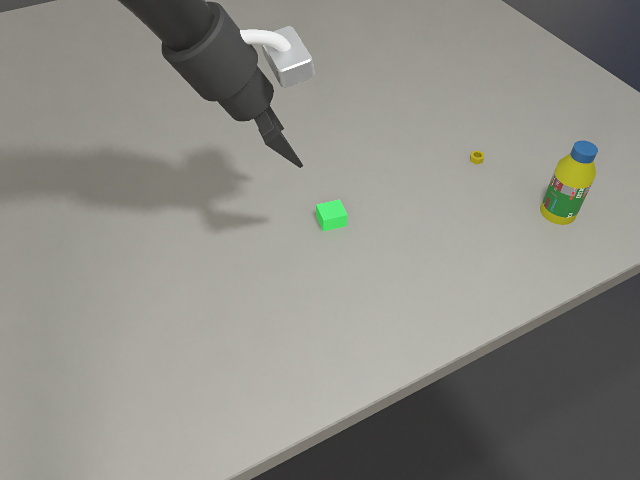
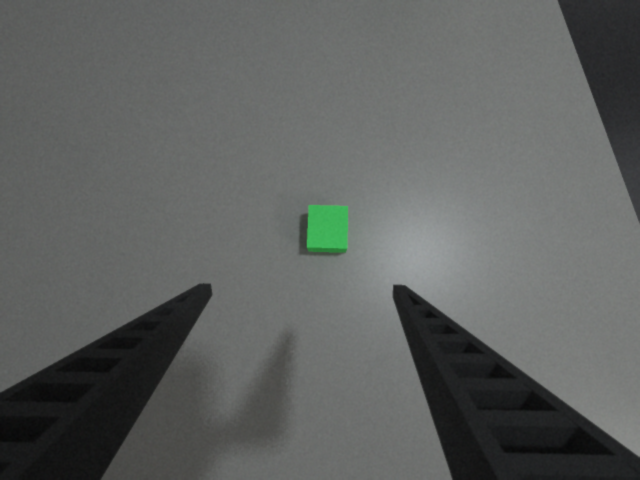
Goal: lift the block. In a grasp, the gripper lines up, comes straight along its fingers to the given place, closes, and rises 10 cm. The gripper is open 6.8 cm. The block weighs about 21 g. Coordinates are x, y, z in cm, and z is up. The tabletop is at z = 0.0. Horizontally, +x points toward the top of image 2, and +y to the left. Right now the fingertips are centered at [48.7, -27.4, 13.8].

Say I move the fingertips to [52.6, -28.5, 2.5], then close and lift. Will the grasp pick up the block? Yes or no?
No

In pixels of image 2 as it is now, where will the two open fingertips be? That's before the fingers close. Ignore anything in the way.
[284, 242] and [374, 242]
